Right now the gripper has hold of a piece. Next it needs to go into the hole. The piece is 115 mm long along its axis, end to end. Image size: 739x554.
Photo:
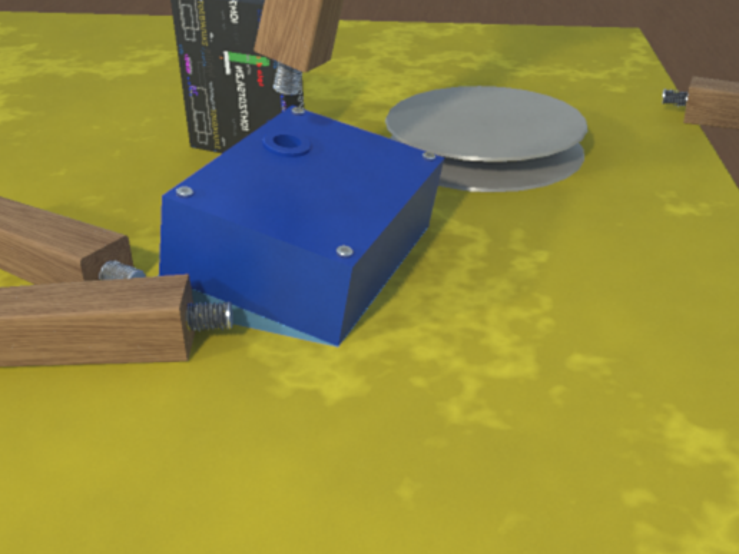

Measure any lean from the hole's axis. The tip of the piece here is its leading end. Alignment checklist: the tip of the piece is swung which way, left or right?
left
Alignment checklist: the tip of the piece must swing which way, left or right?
right
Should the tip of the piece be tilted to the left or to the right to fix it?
The tip should be tilted to the right.
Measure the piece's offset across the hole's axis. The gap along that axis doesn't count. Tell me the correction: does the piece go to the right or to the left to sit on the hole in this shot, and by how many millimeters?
To the right, 3.0 millimeters
